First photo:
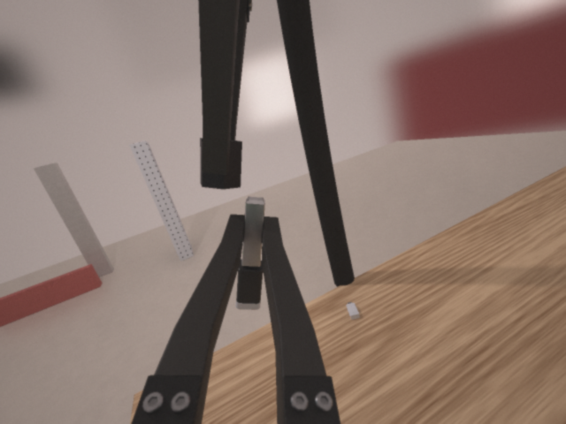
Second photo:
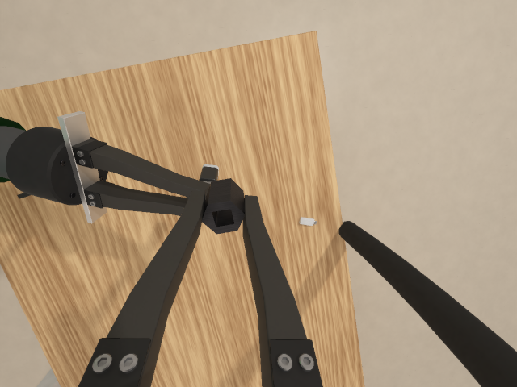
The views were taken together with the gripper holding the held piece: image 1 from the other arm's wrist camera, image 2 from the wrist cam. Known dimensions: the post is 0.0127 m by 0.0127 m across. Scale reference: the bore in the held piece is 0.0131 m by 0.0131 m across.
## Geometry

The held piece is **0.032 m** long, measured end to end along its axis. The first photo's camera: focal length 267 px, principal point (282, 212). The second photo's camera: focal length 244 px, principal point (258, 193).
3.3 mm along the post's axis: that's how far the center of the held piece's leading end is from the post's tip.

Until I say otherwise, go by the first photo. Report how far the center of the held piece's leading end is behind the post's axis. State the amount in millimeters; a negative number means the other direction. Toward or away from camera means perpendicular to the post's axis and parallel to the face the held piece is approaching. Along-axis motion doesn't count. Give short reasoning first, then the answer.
The first photo: leading end at (220, 185), post at (255, 198)
The second photo: leading end at (224, 193), post at (201, 215)
Let g be the gap along the axis, d the offset away from the first photo's camera, and s the offset to the right in the first photo
s ≈ -24.4 mm
In the first photo it looks 7.4 mm out along the axis: 0.97 g + 0.23 d + 0.02 s = 7.4
In the second photo it looks 14.4 mm across the axis (right is positive): 0.98 d + 0.21 s = 14.4
Solving: g = 3.4 mm, d = 19.9 mm
Answer: 19.9
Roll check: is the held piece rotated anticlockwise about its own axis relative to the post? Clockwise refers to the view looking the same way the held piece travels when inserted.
Yes
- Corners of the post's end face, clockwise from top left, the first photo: (248, 196), (263, 197), (263, 201), (247, 199)
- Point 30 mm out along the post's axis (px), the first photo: (258, 152)
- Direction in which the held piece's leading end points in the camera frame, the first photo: [-0.08, 0.96, 0.26]
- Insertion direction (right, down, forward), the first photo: [-0.10, 0.96, 0.28]
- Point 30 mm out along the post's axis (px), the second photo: (196, 239)
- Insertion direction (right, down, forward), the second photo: [-0.07, -0.54, 0.84]
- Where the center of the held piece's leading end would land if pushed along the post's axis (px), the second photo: (224, 191)
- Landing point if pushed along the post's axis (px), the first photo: (220, 189)
